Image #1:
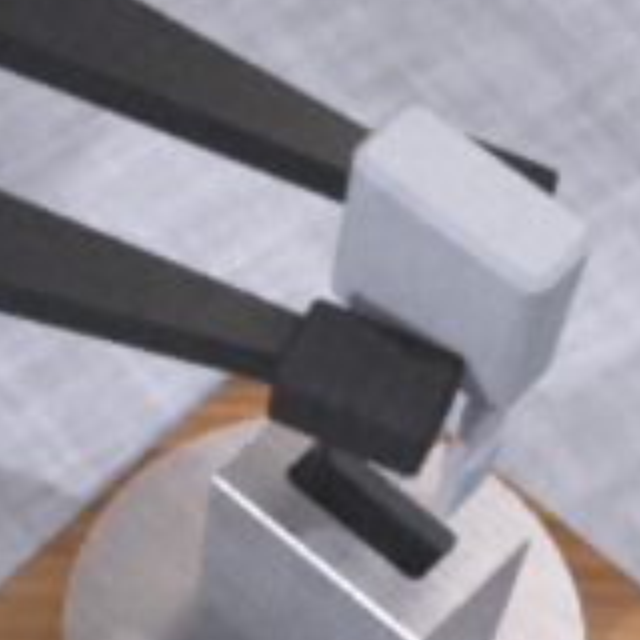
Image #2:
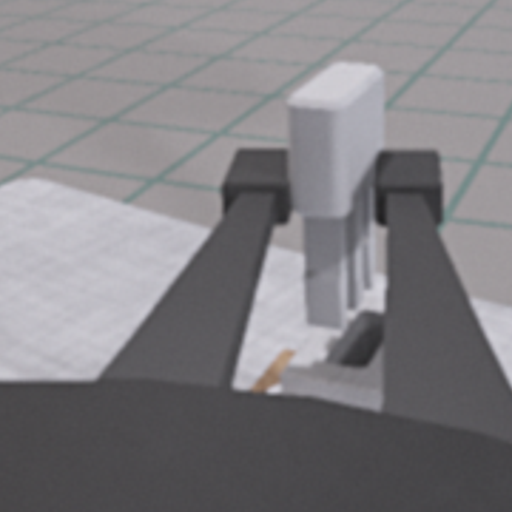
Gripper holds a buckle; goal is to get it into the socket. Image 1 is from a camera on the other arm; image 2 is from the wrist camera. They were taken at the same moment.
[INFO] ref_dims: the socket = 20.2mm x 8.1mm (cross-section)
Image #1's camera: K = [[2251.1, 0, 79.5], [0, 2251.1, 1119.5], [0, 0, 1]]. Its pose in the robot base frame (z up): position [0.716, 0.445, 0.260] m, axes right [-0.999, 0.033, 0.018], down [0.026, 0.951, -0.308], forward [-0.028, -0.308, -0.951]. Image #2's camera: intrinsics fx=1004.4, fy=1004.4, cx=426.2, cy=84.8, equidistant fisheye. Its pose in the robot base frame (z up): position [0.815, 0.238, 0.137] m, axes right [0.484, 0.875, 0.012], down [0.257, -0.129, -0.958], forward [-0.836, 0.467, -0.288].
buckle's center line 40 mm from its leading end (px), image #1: x=472, y=200
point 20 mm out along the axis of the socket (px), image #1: x=398, y=397
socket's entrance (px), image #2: x=363, y=337
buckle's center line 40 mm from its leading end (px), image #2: x=337, y=89
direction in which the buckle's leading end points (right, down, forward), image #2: [-0.01, 0.96, 0.29]
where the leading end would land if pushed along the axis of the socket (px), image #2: x=342, y=333
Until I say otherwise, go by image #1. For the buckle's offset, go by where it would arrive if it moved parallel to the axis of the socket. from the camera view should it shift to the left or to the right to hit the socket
to the left
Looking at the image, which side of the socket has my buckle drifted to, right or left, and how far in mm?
Right, 2.2 mm
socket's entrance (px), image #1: x=371, y=507
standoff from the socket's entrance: 5.8 mm
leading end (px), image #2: x=341, y=305
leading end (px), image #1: x=404, y=455
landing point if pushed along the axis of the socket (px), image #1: x=396, y=486
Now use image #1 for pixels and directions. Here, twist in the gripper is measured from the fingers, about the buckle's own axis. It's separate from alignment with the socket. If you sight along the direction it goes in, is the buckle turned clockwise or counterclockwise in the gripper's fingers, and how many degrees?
Clockwise, 16 degrees
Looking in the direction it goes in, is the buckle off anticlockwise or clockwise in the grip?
clockwise
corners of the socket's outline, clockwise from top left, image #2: x=361, y=308, x=401, y=314, x=365, y=370, x=321, y=361
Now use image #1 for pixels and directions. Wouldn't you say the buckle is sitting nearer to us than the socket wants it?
No
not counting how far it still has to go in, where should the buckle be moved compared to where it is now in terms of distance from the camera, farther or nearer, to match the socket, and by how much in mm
nearer, 3.4 mm
